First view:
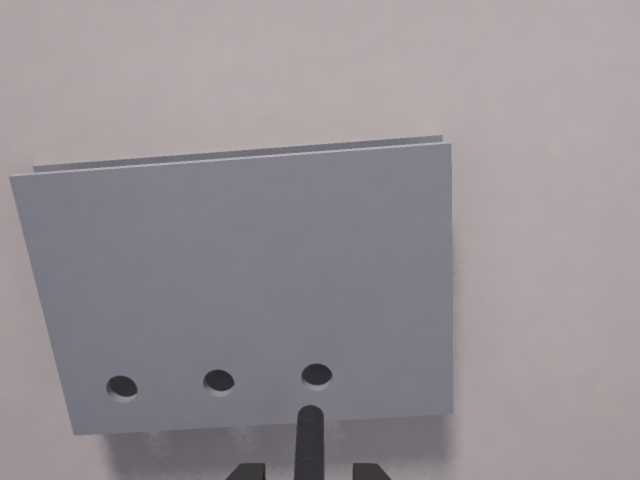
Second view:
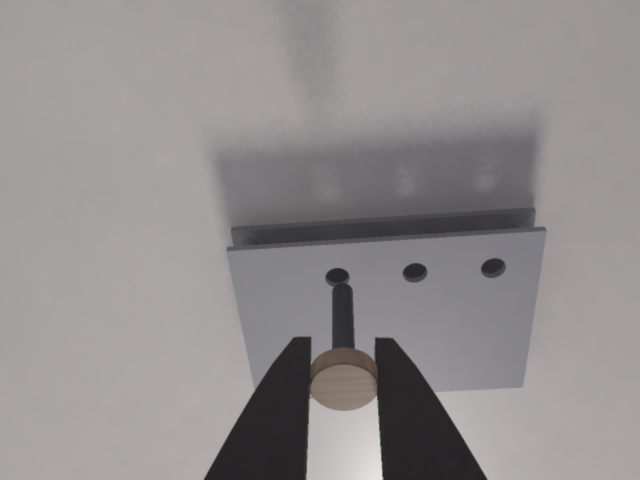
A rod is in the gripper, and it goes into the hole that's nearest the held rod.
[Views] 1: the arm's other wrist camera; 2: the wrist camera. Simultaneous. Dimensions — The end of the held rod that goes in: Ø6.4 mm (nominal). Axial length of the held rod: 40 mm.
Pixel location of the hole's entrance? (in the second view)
(337, 277)

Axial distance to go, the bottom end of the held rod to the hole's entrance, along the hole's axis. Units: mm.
10.7 mm

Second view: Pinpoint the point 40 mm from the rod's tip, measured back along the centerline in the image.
(344, 387)

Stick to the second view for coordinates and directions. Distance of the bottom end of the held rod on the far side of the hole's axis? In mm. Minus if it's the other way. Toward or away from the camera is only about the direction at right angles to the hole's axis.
-3.6

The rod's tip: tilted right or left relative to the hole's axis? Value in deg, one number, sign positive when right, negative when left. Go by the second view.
+1

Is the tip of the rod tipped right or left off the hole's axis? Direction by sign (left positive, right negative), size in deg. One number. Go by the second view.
-1

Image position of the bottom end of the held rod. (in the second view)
(342, 289)

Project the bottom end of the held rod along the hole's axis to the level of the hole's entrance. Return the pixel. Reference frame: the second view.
(341, 268)

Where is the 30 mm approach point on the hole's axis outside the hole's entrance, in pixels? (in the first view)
(314, 455)

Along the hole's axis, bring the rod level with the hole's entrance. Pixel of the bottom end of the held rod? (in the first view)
(311, 389)

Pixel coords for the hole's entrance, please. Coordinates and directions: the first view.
(316, 377)

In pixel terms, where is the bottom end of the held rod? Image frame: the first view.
(310, 414)

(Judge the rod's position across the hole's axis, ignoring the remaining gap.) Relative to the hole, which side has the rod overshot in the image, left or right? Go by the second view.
Right

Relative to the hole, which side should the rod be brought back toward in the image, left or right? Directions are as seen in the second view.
Left

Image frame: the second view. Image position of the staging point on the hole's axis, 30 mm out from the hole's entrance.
(339, 341)

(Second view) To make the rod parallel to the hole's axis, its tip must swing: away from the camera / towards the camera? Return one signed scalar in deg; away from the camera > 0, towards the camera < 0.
0

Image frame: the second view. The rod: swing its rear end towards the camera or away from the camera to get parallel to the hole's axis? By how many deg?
0°

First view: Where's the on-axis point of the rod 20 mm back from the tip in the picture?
(309, 472)
